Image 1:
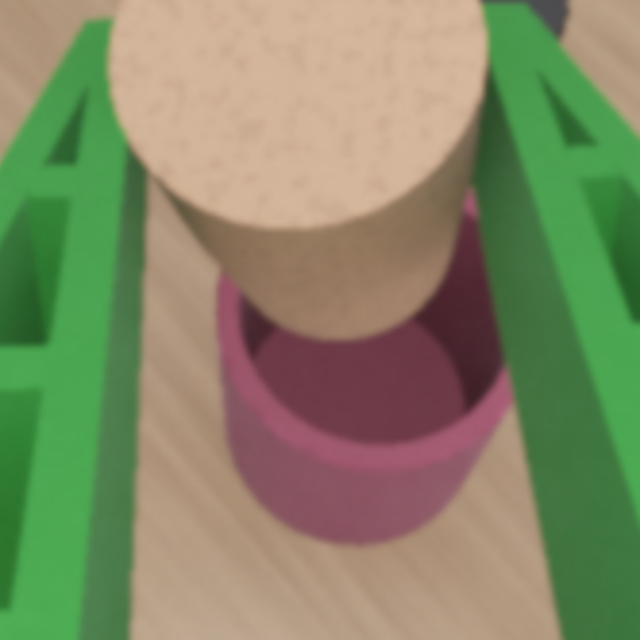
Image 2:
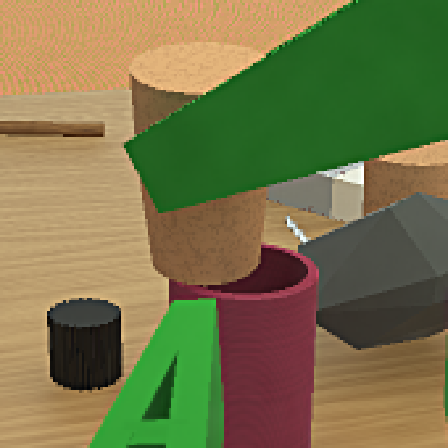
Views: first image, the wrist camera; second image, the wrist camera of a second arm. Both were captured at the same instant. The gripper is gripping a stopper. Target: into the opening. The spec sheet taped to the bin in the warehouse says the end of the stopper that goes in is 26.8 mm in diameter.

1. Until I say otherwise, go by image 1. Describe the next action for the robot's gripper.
Swing the stopper's top 7° right and 3° to the far side, pivoting on its tip. Move the stopper 5 mm right and 6 mm to the near side. Then slide it straight in.
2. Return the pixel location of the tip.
x=338, y=226
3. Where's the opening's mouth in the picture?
x=376, y=304
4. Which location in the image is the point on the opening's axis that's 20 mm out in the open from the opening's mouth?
x=392, y=235
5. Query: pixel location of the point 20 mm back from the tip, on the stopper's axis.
x=321, y=155
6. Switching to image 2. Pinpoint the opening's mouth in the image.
x=243, y=268
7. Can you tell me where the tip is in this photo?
x=206, y=258
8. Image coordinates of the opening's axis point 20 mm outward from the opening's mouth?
x=245, y=179
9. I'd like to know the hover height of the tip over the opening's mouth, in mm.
2
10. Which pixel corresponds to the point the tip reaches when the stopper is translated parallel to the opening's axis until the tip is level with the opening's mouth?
x=205, y=269
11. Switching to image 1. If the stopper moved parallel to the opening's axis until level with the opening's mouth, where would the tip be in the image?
x=337, y=235
